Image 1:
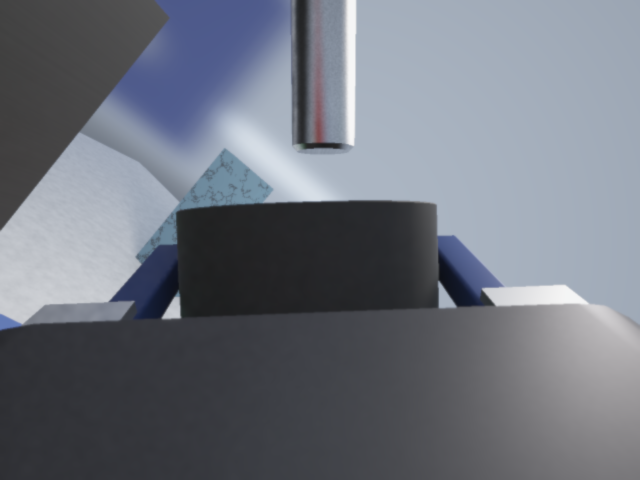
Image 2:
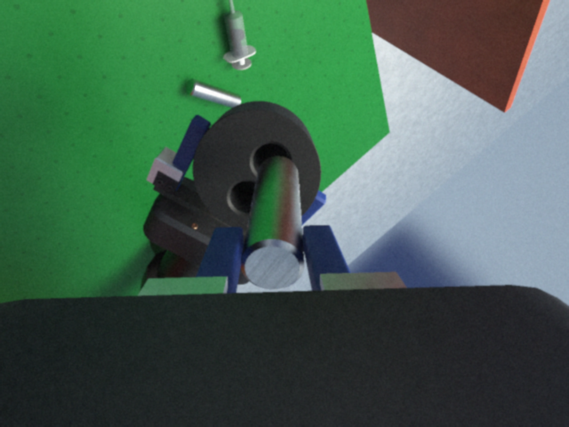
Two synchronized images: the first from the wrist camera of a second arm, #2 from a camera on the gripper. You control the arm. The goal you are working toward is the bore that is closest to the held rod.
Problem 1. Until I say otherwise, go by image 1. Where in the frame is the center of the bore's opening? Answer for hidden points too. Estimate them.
(314, 211)
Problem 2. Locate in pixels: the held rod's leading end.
(323, 151)
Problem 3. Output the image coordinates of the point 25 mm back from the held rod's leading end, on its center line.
(322, 84)
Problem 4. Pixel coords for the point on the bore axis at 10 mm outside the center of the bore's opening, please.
(313, 185)
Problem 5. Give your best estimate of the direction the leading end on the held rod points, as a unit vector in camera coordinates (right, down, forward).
[0.00, 0.99, 0.12]
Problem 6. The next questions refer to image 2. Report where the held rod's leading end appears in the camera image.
(277, 174)
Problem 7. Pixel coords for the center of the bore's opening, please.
(271, 162)
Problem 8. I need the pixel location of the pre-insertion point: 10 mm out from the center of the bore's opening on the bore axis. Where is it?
(270, 166)
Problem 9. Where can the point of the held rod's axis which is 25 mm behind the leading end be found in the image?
(276, 193)
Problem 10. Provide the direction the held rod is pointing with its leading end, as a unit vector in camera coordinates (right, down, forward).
[0.01, -0.51, 0.86]
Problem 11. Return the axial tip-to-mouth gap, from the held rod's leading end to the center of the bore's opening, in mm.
22.9
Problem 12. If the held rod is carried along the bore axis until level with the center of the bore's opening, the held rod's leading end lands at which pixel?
(277, 162)
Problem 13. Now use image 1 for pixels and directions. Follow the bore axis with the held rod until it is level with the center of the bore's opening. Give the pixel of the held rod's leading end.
(324, 211)
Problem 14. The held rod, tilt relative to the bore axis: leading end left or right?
left
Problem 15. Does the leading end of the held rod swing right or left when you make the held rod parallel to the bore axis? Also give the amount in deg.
2 degrees right
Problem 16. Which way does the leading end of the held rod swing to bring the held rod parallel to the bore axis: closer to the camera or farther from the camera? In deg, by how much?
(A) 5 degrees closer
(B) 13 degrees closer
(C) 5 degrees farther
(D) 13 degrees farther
A
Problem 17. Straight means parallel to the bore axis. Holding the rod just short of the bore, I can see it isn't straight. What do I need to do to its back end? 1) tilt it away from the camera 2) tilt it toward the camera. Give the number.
1
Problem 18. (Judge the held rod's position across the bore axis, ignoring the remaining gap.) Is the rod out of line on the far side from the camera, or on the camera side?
On the far side from the camera, 2.2 mm.
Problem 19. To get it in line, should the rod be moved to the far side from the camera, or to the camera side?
To the camera side, 2.2 mm.
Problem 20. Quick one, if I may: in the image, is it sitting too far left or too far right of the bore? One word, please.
right
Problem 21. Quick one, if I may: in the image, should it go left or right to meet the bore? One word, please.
left
